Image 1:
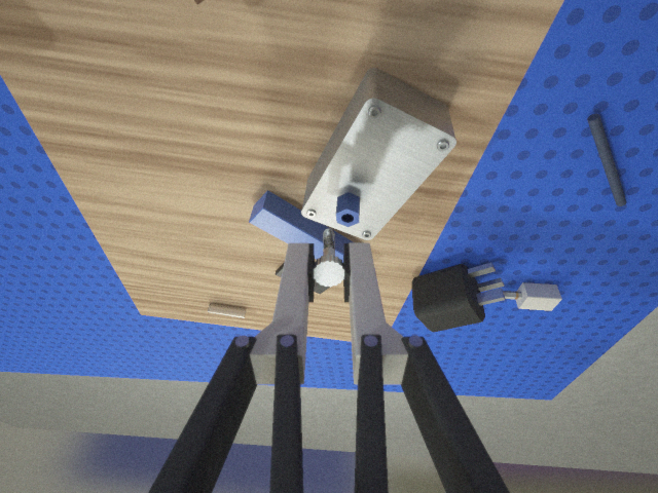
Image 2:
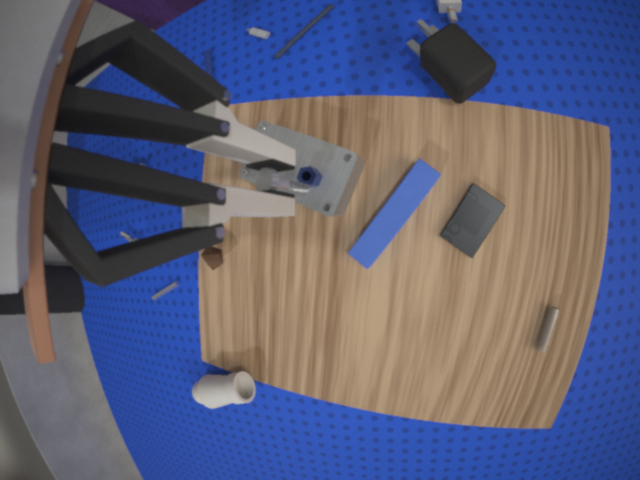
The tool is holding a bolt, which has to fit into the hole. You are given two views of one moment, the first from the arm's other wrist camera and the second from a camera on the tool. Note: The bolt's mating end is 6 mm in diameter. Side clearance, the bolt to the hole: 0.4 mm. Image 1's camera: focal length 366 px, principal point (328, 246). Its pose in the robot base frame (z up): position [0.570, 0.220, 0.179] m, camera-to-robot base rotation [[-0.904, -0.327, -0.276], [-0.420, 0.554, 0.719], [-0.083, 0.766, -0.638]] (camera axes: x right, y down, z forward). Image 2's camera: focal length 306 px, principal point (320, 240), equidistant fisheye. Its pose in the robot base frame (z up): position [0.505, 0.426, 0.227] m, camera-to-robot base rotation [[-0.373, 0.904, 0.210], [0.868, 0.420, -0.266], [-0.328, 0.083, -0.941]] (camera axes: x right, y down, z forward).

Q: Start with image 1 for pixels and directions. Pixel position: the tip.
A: (329, 233)
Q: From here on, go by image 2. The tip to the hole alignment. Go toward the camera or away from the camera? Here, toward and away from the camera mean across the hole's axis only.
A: Away
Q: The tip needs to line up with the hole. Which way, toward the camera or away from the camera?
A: Away
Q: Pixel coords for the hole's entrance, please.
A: (306, 176)
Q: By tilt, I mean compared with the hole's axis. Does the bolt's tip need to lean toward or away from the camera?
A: It needs to lean away from the camera.
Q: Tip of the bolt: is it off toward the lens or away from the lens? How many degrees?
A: Toward the lens, 18.1°
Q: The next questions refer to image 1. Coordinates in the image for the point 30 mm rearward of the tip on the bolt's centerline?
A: (329, 266)
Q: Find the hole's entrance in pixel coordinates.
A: (347, 218)
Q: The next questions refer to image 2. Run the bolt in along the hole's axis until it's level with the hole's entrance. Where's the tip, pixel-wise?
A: (310, 189)
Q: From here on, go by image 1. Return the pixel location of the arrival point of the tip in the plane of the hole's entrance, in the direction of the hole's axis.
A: (330, 221)
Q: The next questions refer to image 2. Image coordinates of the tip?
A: (305, 188)
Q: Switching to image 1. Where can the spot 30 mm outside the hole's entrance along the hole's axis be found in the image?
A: (344, 262)
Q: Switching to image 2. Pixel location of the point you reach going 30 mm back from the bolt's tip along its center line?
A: (271, 181)
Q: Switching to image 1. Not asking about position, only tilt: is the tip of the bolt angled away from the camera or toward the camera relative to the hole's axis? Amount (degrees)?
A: Away, 17.7°
